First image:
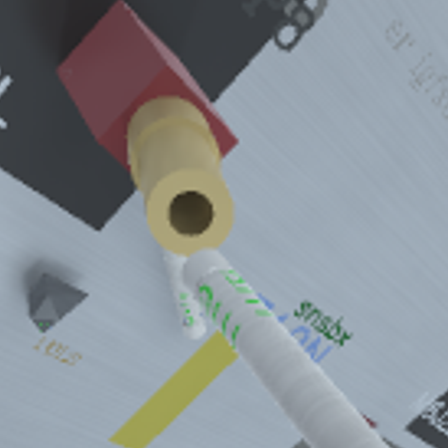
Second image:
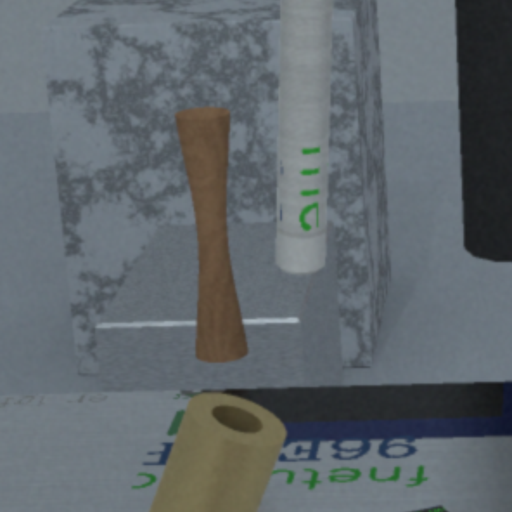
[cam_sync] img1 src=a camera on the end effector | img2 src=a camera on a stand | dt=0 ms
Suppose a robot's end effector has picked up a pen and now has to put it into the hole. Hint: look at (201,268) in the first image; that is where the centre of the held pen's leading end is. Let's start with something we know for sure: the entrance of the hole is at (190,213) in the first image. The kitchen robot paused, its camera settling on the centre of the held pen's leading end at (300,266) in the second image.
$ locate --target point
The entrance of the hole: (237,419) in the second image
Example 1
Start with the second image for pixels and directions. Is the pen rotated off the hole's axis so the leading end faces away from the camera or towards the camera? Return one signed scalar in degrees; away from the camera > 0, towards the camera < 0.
6
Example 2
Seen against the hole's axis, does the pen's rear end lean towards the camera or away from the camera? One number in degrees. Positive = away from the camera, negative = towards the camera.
-6
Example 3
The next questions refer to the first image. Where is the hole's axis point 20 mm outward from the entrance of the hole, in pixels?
(199,244)
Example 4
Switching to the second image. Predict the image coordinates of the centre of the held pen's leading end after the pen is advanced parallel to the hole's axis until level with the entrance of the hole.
(243,420)
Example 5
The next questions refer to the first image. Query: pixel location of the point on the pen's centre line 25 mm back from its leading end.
(253,332)
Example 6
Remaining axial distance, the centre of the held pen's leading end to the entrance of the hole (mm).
35.2 mm
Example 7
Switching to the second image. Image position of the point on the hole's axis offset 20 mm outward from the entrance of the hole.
(269,332)
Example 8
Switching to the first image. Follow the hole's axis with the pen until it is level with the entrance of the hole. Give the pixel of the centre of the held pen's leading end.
(185,212)
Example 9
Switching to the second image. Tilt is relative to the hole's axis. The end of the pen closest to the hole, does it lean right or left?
It leans right.
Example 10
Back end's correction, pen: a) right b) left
a
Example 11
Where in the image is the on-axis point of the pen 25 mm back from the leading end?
(303,148)
